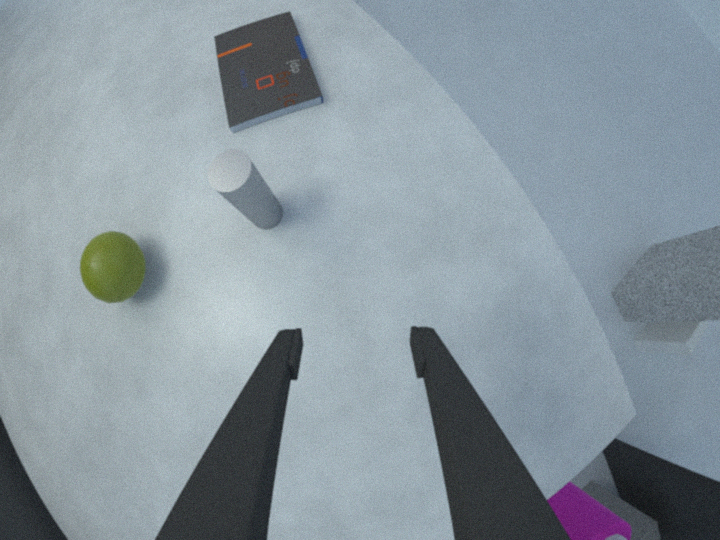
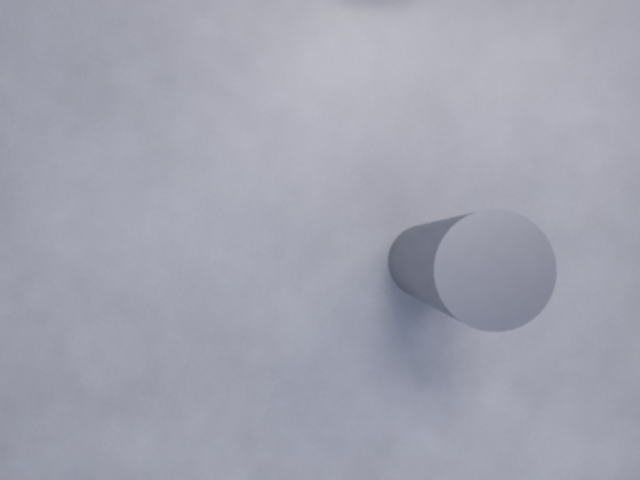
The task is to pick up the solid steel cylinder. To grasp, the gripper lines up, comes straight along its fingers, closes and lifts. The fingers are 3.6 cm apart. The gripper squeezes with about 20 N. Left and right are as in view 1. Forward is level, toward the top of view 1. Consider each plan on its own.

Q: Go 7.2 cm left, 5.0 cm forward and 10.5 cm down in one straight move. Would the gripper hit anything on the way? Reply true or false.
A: false

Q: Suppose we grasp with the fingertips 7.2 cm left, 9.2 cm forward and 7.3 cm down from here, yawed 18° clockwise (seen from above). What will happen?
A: It's held firmly, and lifts cleanly.

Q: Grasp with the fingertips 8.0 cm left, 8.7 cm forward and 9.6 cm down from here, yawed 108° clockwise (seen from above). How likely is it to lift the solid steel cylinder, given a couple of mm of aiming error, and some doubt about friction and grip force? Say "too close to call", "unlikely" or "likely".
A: too close to call

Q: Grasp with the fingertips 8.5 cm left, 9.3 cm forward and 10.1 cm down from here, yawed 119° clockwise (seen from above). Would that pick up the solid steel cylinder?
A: No.

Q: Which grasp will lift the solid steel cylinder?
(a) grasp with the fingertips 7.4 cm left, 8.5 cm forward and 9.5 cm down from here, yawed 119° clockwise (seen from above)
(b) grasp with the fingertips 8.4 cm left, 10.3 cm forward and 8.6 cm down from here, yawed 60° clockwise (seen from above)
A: (a)

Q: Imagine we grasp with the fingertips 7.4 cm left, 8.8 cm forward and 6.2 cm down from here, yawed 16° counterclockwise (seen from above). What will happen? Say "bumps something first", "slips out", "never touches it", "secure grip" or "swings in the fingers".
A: secure grip

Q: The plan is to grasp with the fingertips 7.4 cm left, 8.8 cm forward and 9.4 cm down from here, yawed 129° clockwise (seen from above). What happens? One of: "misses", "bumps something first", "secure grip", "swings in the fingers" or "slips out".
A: secure grip

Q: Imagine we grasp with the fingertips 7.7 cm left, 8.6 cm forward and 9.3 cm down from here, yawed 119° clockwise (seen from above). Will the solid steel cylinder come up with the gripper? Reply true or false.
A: true

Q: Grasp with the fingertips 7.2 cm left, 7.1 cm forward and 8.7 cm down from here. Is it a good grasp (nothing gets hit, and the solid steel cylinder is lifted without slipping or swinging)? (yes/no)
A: no
